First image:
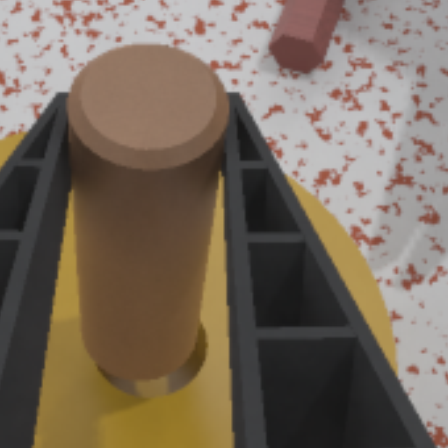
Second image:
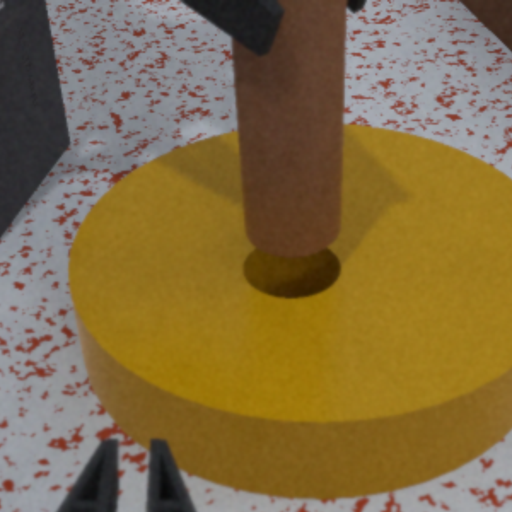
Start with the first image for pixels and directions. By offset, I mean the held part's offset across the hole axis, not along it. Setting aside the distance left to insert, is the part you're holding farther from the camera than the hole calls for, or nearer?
Nearer
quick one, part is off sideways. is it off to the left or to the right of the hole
to the left
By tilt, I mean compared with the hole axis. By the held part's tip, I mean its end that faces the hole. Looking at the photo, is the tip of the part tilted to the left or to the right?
To the left.
